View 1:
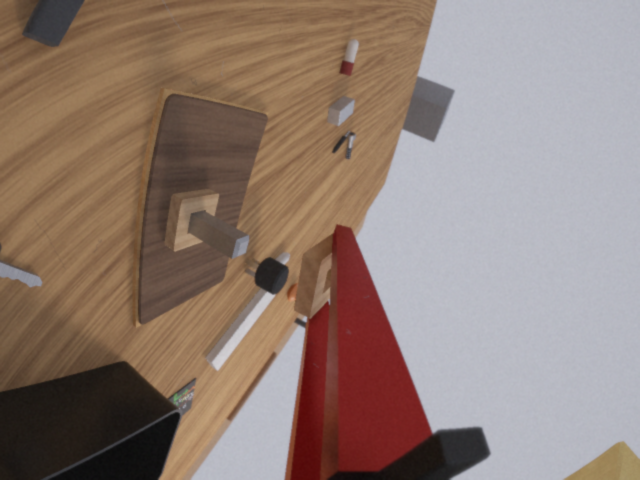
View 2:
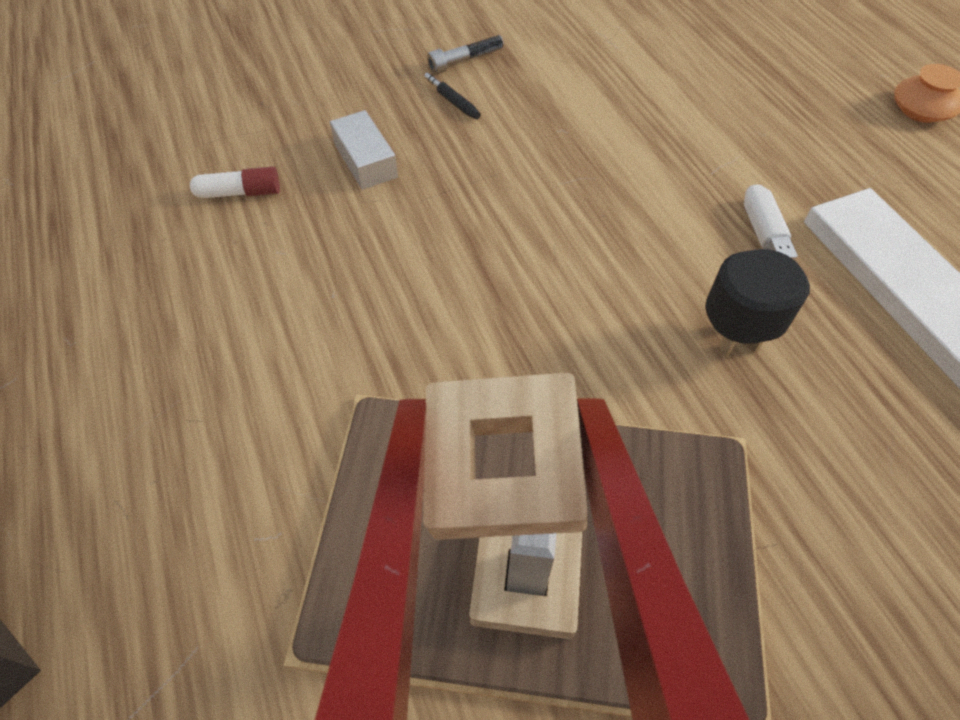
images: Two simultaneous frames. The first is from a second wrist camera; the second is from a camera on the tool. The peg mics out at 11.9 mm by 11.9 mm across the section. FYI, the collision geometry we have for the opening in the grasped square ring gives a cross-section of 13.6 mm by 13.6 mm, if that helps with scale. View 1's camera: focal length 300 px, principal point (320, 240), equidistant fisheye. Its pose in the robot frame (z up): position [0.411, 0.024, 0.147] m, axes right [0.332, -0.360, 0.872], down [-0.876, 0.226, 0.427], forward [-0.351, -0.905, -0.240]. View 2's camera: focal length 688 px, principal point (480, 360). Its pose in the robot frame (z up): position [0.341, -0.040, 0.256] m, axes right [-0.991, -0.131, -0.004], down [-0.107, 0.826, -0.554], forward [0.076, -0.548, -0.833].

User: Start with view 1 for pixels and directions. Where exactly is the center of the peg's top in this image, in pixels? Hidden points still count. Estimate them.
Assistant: (243, 248)
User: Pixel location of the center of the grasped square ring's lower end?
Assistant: (315, 270)
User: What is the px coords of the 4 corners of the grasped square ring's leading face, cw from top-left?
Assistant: (302, 253), (335, 230), (324, 282), (293, 311)
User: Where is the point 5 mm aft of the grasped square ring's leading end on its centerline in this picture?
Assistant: (323, 273)
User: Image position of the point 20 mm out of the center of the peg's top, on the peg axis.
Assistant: (272, 264)
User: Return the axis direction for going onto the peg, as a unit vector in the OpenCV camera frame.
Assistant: [-0.87, -0.43, 0.24]
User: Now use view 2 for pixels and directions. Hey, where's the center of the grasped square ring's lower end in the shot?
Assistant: (505, 462)
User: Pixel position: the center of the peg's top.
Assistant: (534, 532)
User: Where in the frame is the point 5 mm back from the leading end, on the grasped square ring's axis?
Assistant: (503, 454)
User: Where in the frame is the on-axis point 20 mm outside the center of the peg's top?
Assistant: (539, 504)
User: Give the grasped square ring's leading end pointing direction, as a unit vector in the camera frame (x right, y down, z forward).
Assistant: [0.12, 0.48, 0.87]
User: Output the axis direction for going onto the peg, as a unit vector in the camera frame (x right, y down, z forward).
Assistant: [0.00, 0.55, 0.83]
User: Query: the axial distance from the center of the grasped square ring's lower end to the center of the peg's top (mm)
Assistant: 42.5 mm
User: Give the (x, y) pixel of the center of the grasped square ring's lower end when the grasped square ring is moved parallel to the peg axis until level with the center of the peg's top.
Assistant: (501, 529)
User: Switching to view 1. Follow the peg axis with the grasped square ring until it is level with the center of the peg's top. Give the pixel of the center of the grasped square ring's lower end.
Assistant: (246, 233)
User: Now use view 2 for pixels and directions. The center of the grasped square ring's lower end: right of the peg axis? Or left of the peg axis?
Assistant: Left
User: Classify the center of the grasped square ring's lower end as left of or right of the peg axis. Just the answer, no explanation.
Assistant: Left
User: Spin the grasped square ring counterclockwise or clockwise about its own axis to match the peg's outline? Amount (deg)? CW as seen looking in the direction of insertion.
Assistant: Clockwise, 8.2°
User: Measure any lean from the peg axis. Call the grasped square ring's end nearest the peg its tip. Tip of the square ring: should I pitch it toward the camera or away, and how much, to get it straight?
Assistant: Toward, 5.6°
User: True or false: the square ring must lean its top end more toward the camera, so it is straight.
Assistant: False
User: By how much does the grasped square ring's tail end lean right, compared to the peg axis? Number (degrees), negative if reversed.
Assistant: -6.1
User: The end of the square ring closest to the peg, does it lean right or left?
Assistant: It leans right.
